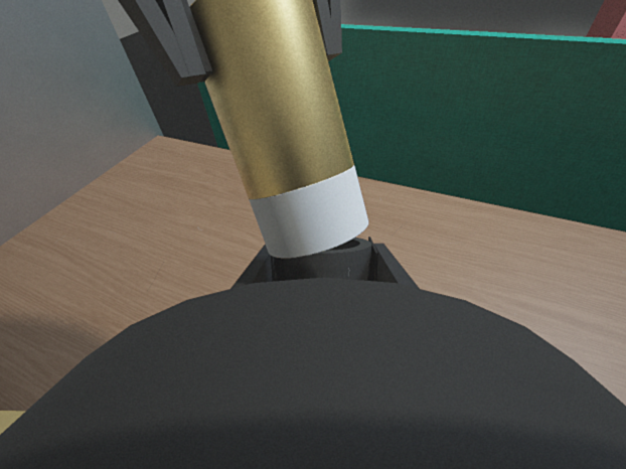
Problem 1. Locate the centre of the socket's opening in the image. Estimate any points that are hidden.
(324, 242)
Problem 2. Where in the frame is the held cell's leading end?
(317, 235)
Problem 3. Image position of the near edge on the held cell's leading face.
(319, 253)
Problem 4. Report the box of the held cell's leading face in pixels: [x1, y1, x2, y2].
[268, 216, 368, 259]
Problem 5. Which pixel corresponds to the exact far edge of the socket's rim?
(323, 236)
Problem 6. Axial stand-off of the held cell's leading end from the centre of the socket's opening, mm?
9.3 mm
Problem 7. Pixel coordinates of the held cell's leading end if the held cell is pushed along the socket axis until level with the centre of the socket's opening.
(318, 271)
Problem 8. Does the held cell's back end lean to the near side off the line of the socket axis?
yes
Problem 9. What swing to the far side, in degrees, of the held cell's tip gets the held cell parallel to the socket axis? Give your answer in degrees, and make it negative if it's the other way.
-8
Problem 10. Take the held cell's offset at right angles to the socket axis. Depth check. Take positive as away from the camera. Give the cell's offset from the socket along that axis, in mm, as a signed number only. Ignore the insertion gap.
-38.4
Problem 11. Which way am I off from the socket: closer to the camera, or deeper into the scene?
Closer to the camera.
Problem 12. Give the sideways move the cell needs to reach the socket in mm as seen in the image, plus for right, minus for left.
+1.9 mm
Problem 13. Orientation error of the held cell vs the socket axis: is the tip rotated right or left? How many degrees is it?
right, 16°
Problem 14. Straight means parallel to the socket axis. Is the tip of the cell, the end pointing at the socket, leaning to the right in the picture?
Yes
